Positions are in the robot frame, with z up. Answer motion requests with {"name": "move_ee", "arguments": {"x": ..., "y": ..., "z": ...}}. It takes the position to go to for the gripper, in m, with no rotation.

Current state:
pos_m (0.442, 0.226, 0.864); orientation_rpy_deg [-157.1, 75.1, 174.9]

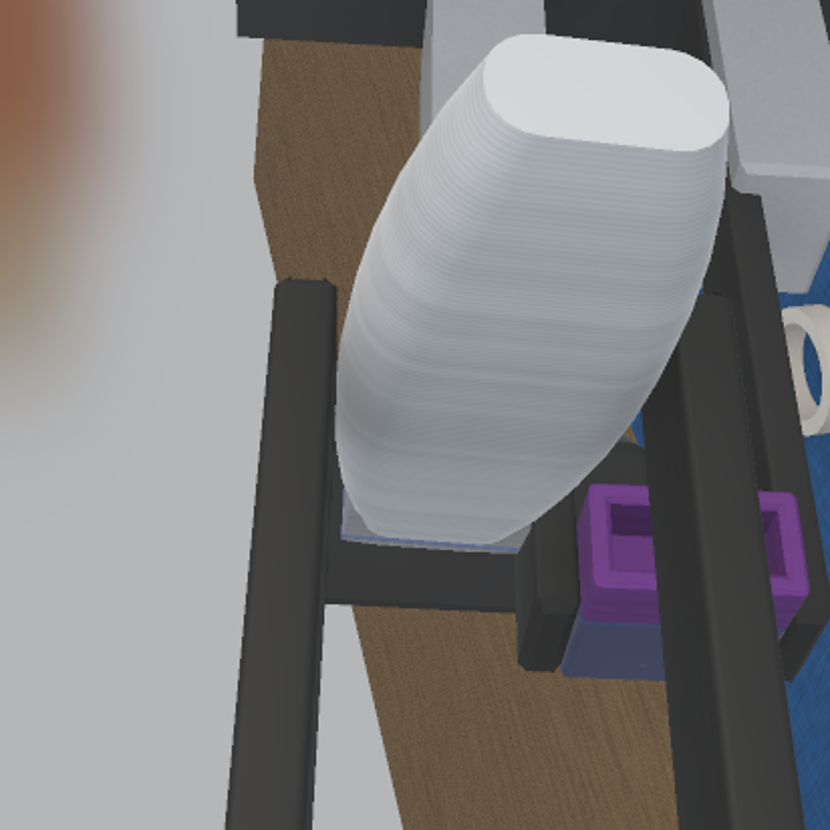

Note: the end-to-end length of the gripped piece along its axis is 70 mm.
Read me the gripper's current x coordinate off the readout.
0.442
